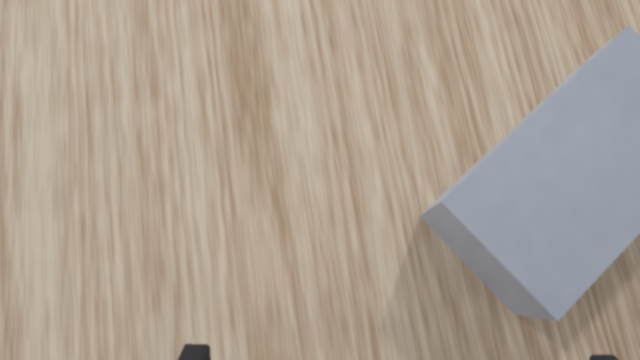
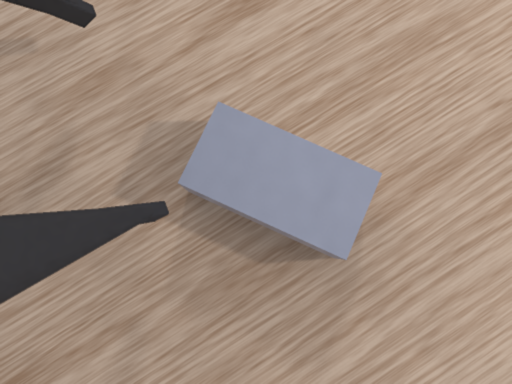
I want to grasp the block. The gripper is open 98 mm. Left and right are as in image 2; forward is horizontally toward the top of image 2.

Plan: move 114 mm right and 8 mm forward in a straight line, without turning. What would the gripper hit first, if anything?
The block
